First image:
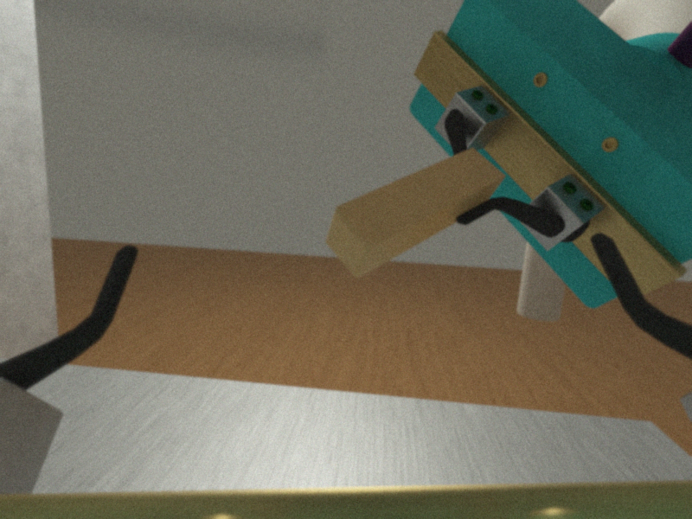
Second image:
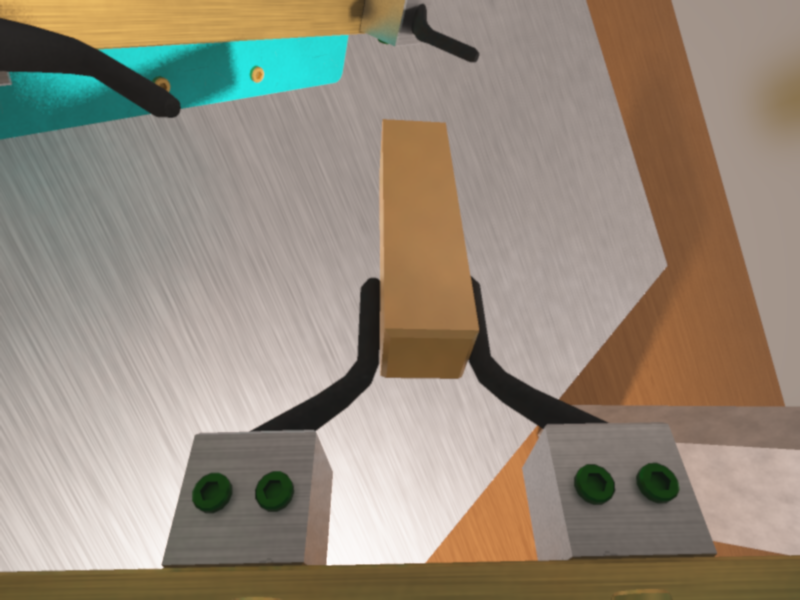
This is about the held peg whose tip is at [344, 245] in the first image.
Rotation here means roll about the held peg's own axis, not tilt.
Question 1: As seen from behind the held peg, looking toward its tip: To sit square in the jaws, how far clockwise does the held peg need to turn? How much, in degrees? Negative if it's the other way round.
-6
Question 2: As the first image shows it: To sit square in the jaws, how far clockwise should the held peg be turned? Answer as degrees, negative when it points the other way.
6
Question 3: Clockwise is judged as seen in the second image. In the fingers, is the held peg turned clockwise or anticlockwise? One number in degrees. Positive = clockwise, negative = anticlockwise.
6
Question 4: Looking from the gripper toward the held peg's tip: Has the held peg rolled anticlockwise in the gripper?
no
